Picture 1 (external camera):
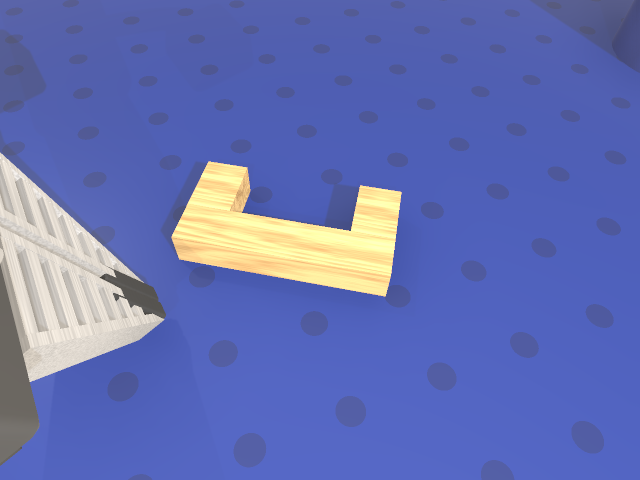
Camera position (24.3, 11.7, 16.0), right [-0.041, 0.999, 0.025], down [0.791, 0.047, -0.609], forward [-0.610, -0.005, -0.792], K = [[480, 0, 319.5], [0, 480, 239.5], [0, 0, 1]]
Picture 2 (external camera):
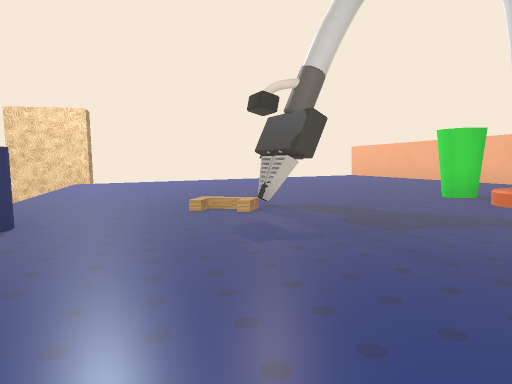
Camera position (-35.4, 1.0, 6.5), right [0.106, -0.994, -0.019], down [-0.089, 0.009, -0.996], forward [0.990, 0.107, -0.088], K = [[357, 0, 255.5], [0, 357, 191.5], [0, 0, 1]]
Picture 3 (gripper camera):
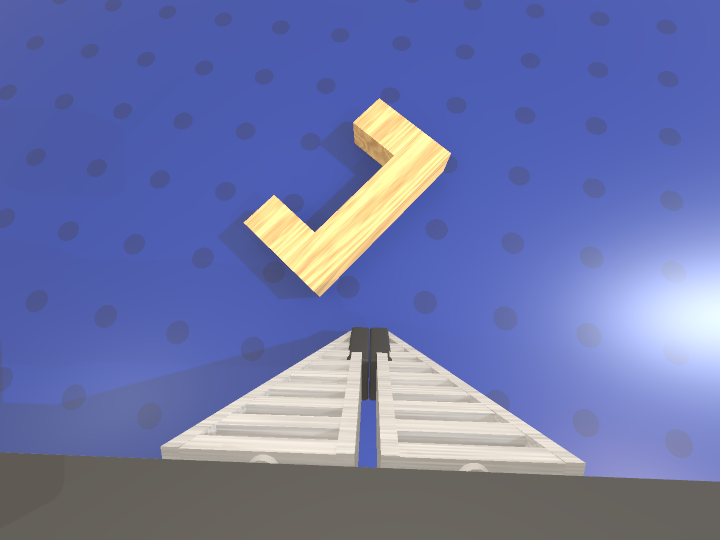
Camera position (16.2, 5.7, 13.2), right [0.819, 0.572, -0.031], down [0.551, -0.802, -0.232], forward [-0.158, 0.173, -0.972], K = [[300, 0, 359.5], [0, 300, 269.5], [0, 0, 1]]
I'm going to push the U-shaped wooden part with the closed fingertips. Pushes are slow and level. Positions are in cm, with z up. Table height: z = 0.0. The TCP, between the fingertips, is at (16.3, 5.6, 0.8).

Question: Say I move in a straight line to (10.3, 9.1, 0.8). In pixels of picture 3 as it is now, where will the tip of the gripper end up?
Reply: (304, 199)

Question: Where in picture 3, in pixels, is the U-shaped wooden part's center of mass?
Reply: (357, 201)

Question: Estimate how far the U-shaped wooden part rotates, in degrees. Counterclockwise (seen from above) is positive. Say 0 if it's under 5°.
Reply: -42

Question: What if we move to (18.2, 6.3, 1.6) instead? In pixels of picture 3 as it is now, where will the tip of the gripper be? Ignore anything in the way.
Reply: (423, 357)

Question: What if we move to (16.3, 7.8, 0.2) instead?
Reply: (398, 300)

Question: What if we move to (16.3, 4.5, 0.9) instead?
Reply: (353, 367)
